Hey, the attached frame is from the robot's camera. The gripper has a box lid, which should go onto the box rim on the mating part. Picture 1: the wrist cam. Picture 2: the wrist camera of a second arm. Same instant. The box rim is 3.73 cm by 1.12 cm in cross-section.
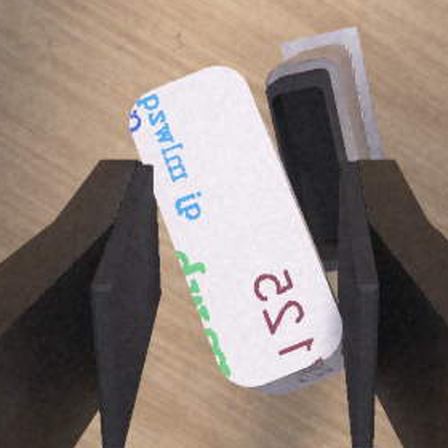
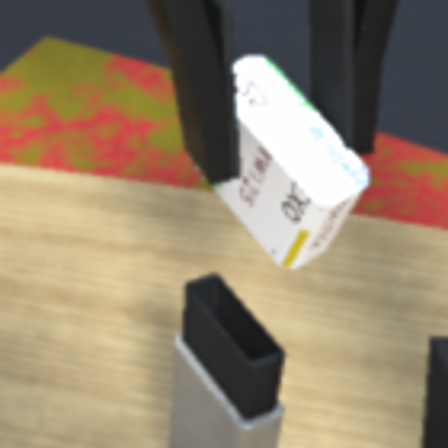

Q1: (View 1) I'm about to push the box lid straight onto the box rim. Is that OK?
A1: Not yet. Tilt the box lid's tail end 21.3 deg toward the bottom of the picture, pivoting on its leading end. Turn it 10.7 deg clockwise, as seen from its tail end. Shift the box lid 6.6 mm right and 8.3 mm toward the top of the picture. Then slide it straight on.
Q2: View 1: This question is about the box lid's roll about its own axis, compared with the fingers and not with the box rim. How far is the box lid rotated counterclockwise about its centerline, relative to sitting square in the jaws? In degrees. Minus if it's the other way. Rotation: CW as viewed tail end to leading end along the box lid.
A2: 21.3
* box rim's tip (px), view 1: (314, 176)
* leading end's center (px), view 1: (262, 258)
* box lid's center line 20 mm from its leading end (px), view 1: (244, 236)
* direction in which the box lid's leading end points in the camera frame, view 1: [0.10, 0.16, 0.98]
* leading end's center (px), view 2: (258, 197)
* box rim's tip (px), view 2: (234, 317)
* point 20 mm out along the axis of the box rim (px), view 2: (240, 262)
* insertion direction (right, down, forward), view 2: [-0.07, 0.65, 0.76]
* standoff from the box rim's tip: 34.2 mm
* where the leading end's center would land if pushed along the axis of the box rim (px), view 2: (246, 293)
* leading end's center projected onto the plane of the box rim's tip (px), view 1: (279, 219)
